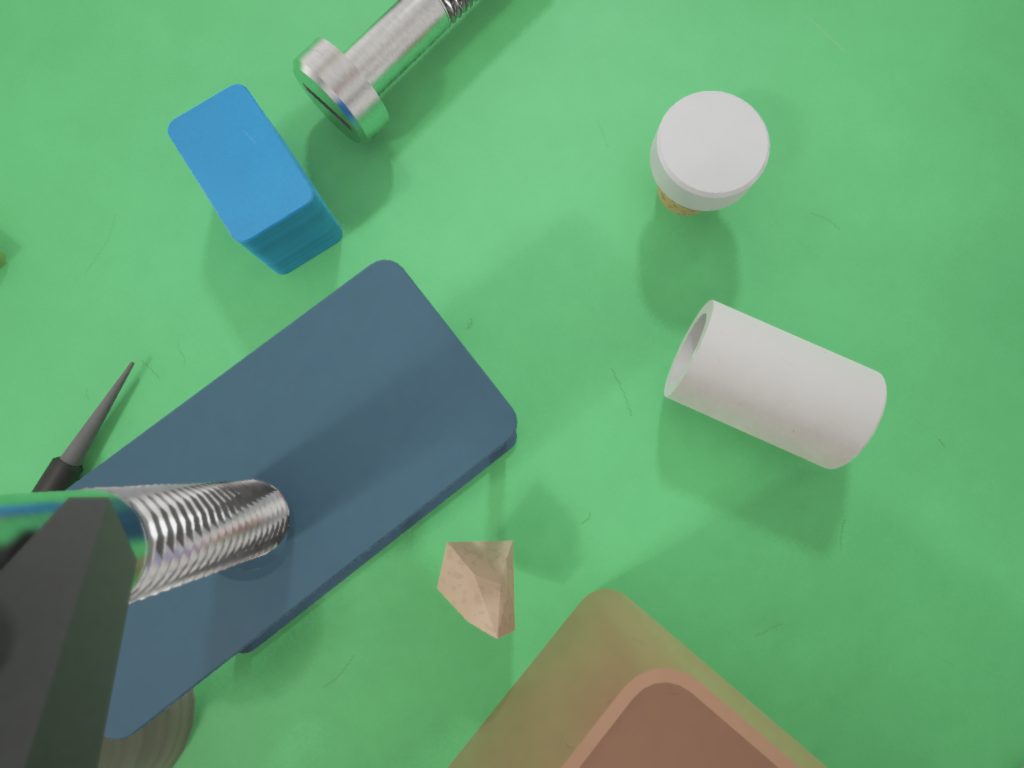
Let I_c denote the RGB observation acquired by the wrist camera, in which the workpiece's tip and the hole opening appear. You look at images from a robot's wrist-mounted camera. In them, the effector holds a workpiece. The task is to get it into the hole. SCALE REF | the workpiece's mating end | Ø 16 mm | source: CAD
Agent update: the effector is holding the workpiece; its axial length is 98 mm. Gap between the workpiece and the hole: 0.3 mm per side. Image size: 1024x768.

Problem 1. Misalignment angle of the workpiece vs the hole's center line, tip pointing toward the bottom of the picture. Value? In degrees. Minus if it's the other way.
0

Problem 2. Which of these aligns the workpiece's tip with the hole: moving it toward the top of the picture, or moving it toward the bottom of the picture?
down

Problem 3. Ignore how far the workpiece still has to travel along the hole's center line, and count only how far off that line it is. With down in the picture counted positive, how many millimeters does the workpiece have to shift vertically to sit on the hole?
2.2 mm

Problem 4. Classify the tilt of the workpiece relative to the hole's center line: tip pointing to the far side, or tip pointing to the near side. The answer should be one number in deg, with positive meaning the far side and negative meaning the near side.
0

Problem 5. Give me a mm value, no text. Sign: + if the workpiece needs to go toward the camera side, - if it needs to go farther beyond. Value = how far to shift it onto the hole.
-3.2
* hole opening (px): (246, 530)
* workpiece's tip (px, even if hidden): (253, 518)
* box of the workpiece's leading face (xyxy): [218, 482, 288, 554]
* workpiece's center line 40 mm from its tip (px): (139, 541)
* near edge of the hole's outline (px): (285, 522)
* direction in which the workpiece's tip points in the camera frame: [0.00, 0.12, 0.99]

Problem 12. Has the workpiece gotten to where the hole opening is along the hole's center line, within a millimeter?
no
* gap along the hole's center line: 3.4 mm
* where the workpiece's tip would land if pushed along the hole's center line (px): (260, 516)
